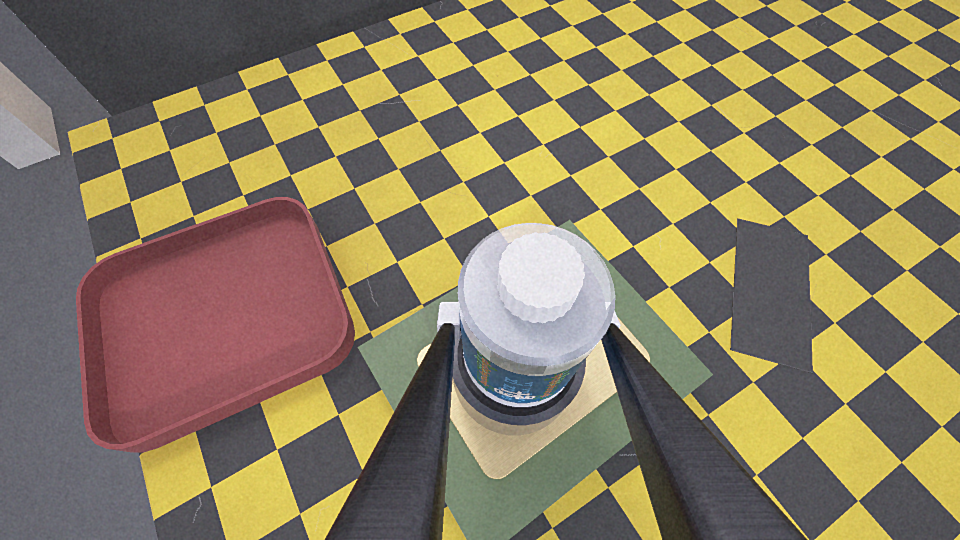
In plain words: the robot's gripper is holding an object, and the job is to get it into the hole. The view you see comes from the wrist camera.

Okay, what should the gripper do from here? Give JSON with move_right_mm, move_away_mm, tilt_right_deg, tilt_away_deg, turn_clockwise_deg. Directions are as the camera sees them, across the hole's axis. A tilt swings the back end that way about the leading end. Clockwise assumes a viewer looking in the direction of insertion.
{"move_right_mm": -0.4, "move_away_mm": 0.0, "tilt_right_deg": 0, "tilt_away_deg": 0, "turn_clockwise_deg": 0}
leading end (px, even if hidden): x=518, y=350
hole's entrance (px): x=517, y=353
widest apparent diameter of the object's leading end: 104 px
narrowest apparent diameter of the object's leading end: 98 px
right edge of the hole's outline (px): x=572, y=369
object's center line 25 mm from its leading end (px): x=524, y=332
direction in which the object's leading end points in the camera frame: [-0.01, 0.47, 0.88]
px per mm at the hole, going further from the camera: 2.0
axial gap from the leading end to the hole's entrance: 5.0 mm
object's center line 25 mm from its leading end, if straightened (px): x=523, y=332
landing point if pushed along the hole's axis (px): x=518, y=353
